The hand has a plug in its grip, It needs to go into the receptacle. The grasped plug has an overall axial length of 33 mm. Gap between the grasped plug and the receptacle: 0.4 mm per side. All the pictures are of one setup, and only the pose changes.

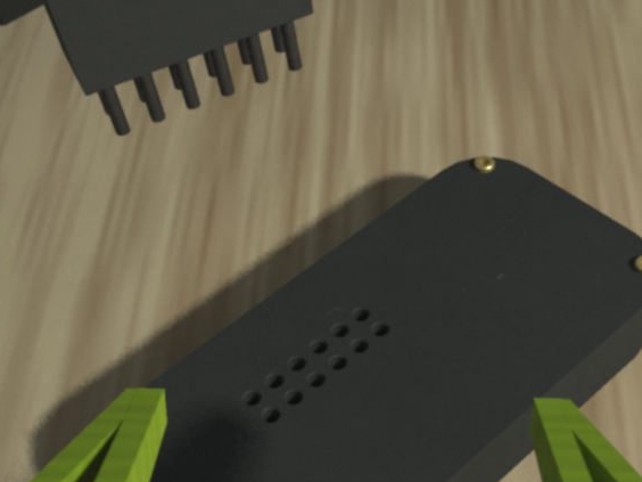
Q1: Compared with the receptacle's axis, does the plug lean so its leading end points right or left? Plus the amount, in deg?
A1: Right, 1°

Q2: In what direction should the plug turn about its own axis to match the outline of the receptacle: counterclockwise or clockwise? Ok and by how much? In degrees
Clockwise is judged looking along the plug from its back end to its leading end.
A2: Counterclockwise, 18°

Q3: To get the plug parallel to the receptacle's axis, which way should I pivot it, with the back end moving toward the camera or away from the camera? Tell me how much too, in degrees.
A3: Toward, 2°

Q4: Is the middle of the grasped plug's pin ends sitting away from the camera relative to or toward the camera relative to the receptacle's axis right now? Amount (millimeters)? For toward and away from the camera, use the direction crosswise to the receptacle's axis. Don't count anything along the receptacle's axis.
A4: Away, 11.9 mm

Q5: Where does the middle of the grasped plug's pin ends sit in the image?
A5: (204, 88)

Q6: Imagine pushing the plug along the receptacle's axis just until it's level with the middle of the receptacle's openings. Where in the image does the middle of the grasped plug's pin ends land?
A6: (265, 321)

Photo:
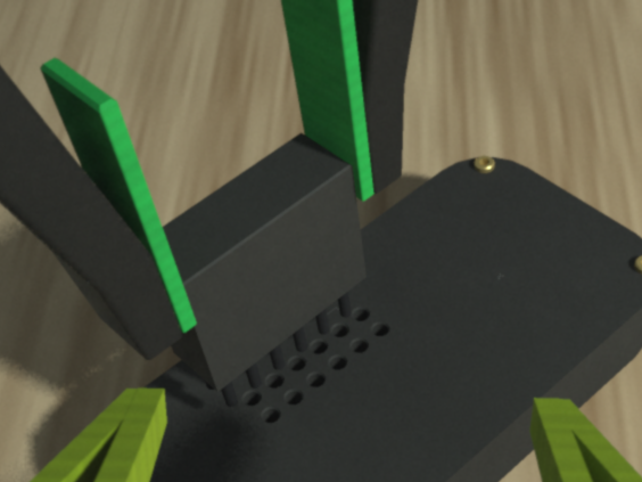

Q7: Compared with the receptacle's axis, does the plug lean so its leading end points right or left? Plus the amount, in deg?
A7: 0°

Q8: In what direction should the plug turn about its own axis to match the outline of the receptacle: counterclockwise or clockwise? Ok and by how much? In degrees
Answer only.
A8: Clockwise, 1°

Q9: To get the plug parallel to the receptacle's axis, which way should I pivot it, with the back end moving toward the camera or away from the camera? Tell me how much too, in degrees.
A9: 0°

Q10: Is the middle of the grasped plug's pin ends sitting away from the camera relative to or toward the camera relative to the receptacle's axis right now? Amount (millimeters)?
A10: Toward, 0.3 mm

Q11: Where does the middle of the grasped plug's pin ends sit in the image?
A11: (280, 348)

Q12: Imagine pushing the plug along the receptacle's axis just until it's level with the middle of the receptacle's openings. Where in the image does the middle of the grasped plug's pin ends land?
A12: (286, 371)

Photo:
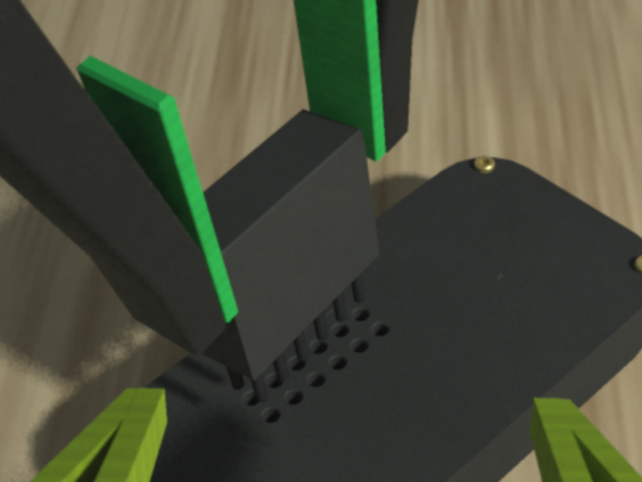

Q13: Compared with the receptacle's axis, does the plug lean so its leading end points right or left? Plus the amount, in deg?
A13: 0°

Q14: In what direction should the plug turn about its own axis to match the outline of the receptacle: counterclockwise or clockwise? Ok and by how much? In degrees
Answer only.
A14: Clockwise, 11°

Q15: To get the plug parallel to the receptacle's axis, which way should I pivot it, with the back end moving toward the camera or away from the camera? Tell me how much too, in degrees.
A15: Toward, 5°

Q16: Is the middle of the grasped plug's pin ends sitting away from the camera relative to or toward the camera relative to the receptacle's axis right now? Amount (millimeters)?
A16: Toward, 3.1 mm

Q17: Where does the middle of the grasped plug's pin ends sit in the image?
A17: (300, 340)

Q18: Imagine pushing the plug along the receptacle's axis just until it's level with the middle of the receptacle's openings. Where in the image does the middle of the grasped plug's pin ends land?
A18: (309, 379)

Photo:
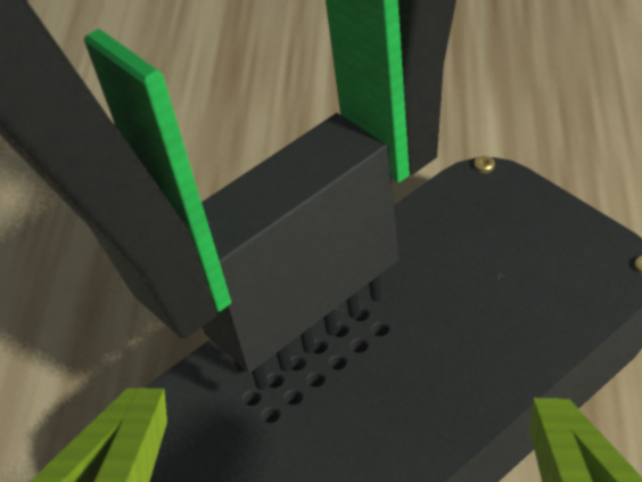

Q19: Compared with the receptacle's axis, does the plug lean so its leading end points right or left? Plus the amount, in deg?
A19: 0°

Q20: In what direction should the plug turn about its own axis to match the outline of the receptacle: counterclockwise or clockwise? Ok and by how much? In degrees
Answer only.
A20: 0°

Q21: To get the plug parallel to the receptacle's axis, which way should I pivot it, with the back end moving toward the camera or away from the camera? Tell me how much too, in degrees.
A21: 0°

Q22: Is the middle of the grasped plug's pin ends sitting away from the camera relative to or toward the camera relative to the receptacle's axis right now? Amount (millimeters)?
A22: 0.0 mm

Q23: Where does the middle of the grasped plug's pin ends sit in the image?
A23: (310, 331)

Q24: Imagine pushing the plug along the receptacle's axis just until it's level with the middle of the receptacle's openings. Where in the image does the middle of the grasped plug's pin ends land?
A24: (317, 362)

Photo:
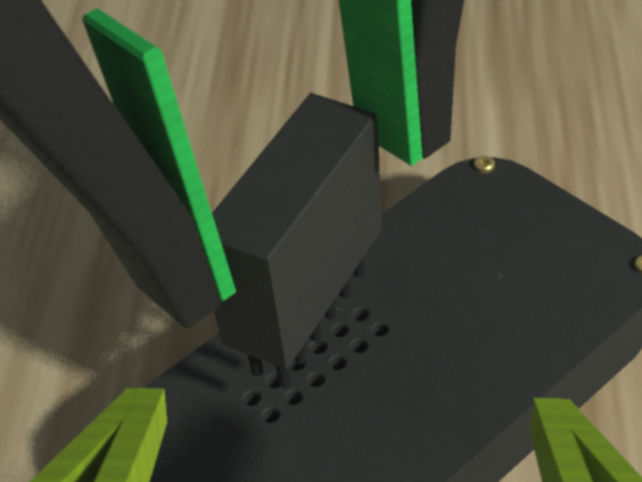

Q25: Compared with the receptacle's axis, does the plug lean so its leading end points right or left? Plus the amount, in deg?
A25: Left, 3°

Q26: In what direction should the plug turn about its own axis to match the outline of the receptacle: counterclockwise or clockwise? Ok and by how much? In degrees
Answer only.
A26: Clockwise, 20°

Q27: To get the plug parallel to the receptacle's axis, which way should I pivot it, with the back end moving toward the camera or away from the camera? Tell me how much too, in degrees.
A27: Away, 1°

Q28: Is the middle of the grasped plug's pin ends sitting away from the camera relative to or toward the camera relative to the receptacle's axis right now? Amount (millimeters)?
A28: Away, 0.2 mm

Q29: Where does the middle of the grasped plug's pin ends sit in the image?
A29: (309, 320)

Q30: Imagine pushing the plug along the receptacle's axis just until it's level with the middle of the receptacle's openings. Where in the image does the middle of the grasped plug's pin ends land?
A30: (318, 361)

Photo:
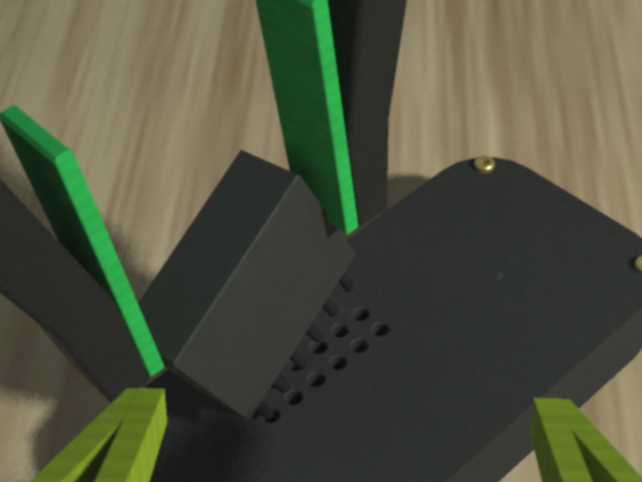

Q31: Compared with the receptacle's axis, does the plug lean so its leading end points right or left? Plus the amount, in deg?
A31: Right, 16°

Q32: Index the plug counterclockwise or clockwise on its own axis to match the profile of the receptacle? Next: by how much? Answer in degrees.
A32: Clockwise, 10°

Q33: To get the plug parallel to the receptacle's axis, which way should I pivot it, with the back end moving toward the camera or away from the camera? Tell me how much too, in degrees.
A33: Away, 12°

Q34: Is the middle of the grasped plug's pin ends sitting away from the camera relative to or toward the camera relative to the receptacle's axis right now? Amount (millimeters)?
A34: Toward, 0.1 mm

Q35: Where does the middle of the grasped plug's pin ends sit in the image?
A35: (297, 343)

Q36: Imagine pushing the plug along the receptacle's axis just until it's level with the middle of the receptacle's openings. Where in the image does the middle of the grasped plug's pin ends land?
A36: (303, 366)

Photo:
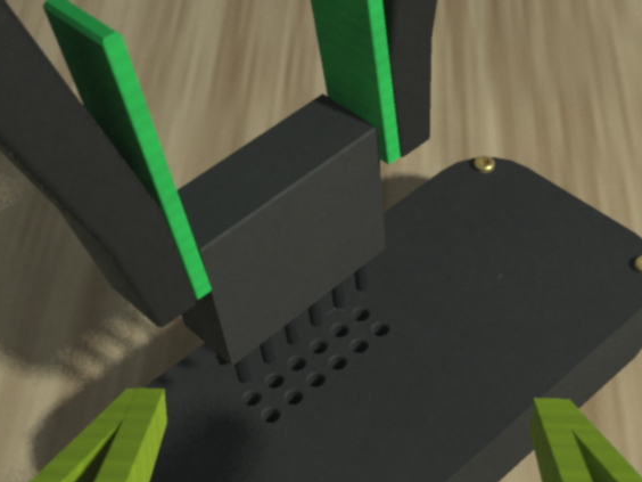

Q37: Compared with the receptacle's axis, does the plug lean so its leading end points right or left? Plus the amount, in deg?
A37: Left, 1°

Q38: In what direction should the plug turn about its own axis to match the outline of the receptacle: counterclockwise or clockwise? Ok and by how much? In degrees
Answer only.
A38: Clockwise, 2°

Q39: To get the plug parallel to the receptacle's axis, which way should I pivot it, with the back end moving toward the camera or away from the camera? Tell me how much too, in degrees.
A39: Away, 1°

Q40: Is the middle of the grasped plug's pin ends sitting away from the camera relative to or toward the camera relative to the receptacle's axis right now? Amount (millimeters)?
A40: Toward, 2.1 mm

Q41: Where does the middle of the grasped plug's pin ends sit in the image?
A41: (294, 322)

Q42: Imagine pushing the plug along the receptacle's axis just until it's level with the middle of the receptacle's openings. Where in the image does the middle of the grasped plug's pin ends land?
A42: (306, 374)

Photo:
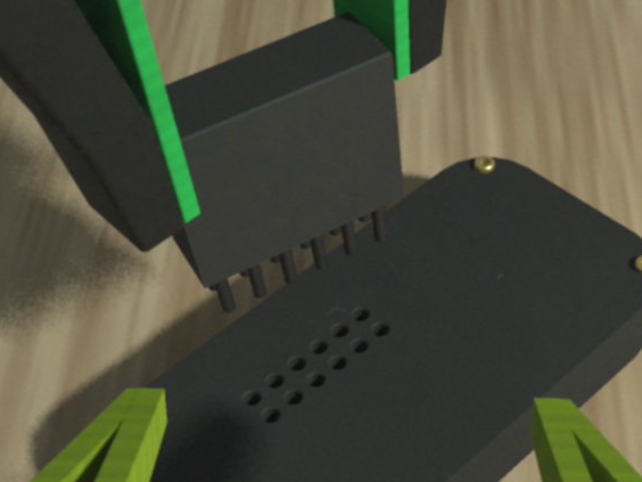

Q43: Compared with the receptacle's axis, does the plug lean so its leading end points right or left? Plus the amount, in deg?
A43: 0°

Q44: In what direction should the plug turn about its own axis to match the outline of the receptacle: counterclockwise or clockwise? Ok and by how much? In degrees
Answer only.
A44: Counterclockwise, 14°

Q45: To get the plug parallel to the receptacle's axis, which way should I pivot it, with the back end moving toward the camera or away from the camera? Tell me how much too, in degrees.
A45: Toward, 1°

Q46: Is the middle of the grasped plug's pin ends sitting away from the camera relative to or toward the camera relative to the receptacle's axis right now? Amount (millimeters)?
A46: Toward, 2.1 mm

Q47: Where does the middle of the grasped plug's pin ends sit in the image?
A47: (298, 261)

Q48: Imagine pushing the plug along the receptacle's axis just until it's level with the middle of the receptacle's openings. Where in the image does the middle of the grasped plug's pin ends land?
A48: (321, 371)
